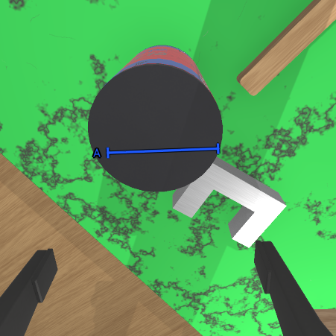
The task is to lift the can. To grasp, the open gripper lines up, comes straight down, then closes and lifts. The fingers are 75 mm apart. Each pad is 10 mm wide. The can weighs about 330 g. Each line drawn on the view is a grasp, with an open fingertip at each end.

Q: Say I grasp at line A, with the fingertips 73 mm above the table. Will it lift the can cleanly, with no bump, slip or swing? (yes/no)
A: no
